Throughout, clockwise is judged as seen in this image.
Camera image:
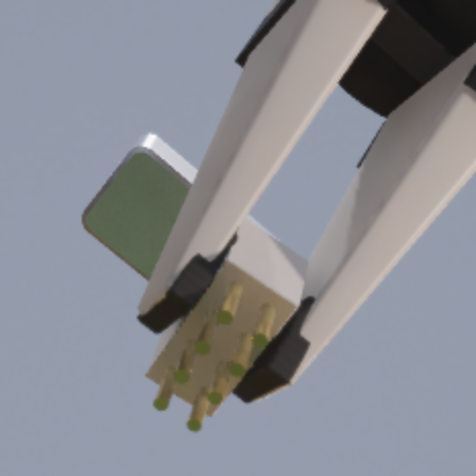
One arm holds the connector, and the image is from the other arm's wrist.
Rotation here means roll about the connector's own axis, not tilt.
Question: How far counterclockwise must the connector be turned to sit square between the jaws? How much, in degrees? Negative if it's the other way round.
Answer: -5
